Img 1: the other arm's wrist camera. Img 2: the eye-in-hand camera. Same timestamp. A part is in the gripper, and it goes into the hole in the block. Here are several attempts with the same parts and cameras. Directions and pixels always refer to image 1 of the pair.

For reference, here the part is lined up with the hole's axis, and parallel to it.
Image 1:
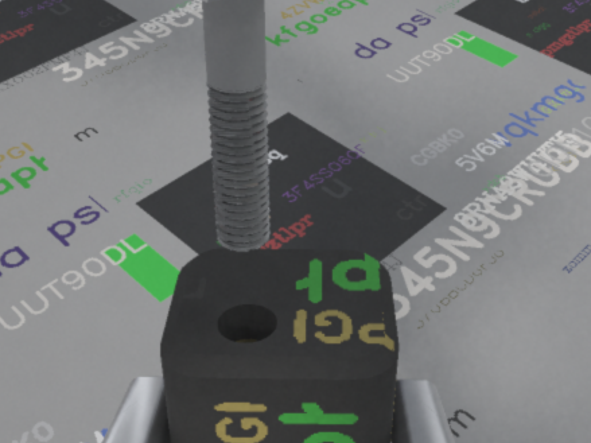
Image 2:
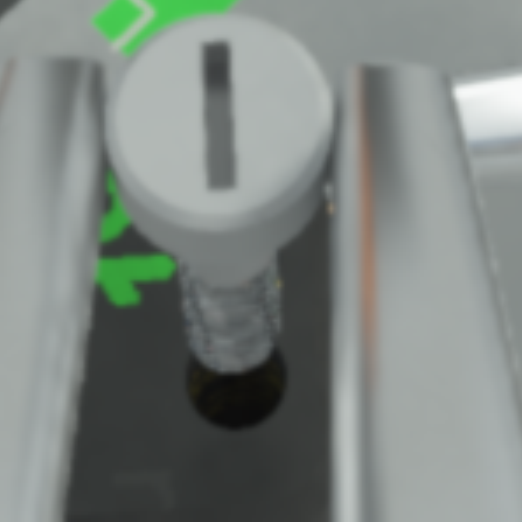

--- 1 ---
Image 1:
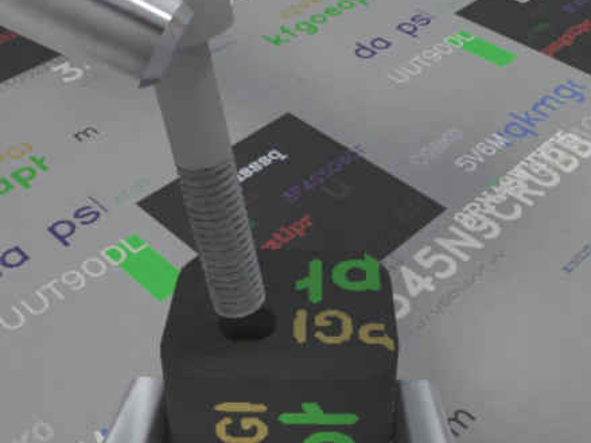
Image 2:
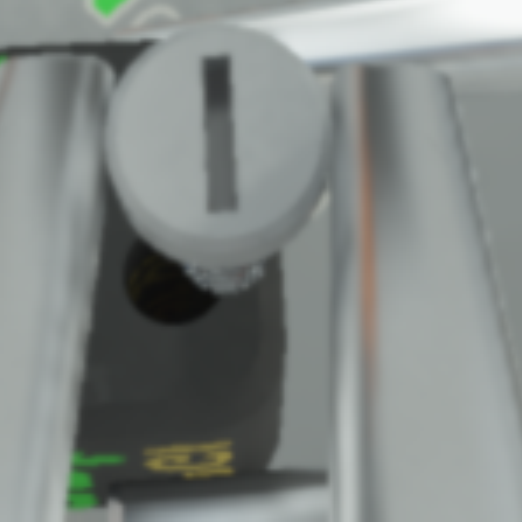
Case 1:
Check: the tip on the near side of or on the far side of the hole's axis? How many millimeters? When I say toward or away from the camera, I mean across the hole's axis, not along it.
3 mm to the near side
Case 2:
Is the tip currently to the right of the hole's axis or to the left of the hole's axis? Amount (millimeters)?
1 mm left
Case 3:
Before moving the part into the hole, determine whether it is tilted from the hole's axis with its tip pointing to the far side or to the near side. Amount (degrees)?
2° to the near side
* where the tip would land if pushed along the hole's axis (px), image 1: [241, 342]
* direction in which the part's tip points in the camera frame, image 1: [0.14, 0.84, 0.52]

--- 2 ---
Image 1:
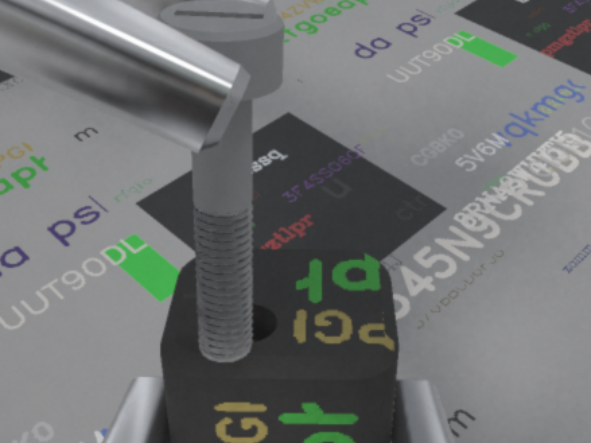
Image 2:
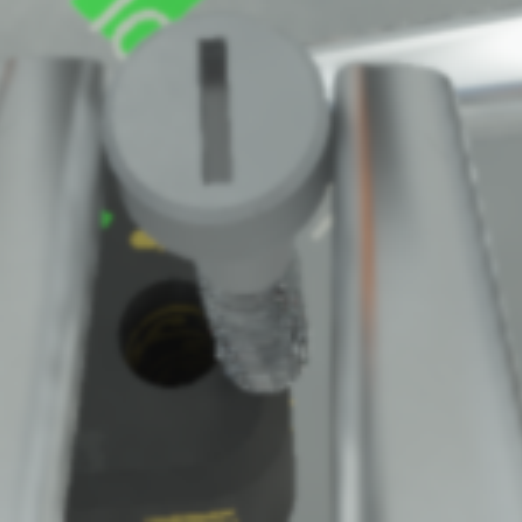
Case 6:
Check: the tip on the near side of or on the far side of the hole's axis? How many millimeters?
6 mm to the near side
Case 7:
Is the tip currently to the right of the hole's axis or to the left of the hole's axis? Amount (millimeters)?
3 mm left
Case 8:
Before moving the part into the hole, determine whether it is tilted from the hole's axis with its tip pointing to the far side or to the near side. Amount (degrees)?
2° to the near side
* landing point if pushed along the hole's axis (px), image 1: [226, 357]
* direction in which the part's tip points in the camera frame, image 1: [-0.05, 0.86, 0.50]

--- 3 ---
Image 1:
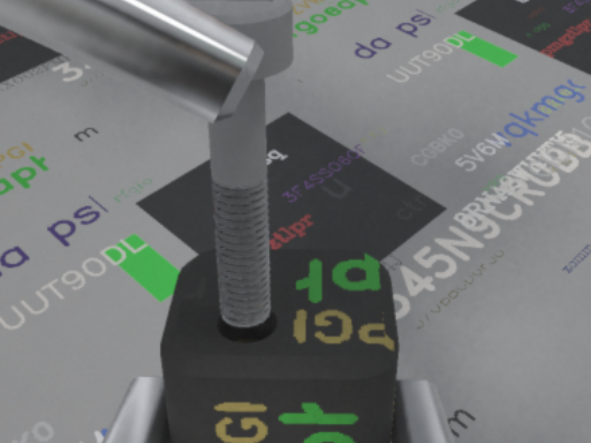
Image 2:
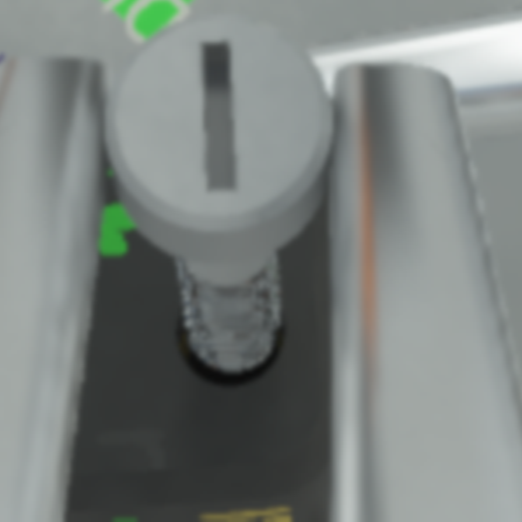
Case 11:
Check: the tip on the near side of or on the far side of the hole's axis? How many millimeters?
0 mm
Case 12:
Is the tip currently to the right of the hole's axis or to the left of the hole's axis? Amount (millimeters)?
0 mm
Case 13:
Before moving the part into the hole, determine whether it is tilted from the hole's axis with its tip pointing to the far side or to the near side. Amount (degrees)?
0°
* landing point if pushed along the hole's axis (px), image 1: [246, 323]
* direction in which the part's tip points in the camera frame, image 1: [-0.02, 0.85, 0.53]

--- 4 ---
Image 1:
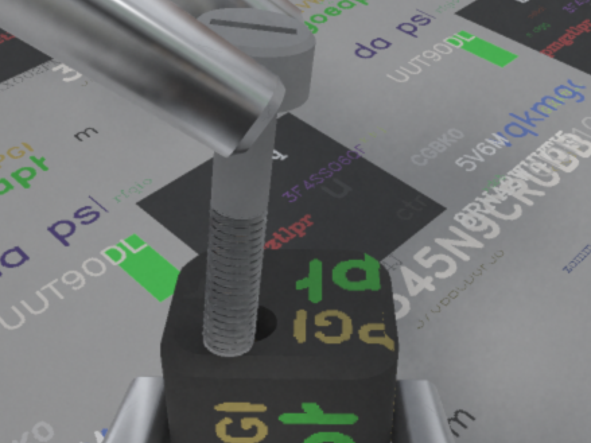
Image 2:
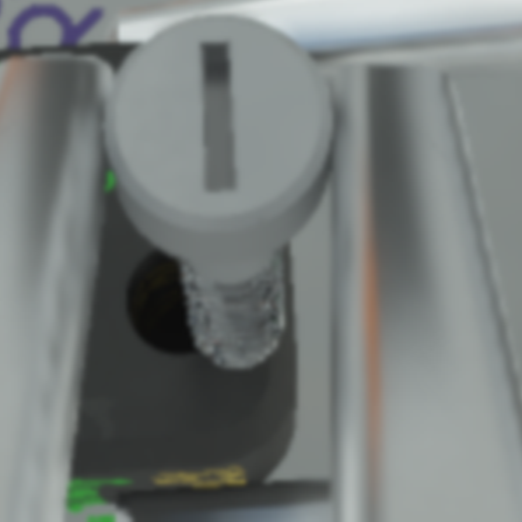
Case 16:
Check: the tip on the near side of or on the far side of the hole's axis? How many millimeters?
3 mm to the near side
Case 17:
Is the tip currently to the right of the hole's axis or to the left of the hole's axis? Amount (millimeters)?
2 mm left
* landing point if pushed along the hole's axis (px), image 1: [228, 343]
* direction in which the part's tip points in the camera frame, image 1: [-0.12, 0.84, 0.53]

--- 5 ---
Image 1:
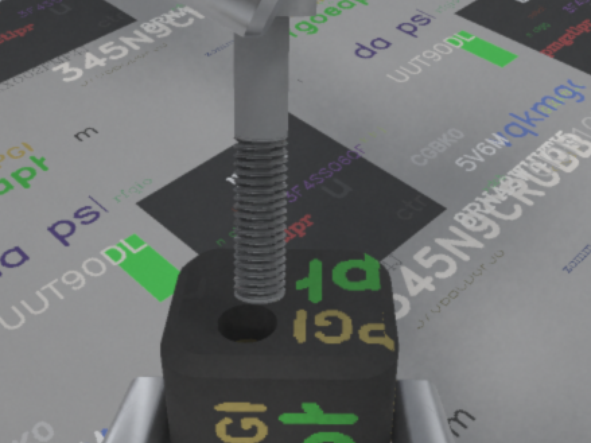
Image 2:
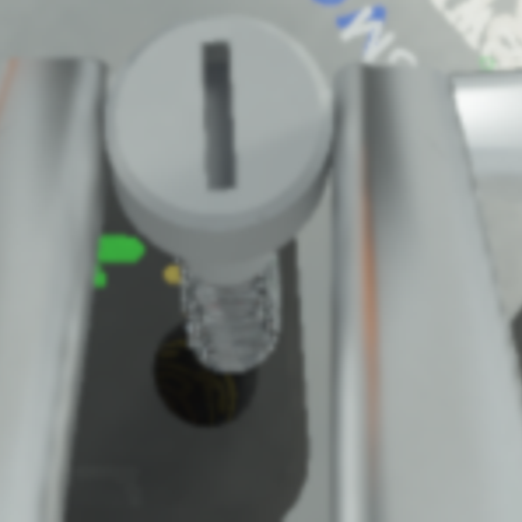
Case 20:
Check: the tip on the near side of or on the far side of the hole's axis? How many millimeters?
1 mm to the near side
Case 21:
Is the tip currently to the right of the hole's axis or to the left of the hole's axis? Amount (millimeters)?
2 mm right
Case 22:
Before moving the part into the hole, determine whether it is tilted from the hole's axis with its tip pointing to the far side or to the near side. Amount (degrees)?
16° to the near side
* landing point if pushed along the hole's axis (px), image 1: [260, 326]
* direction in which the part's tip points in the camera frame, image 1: [-0.03, 0.96, 0.28]
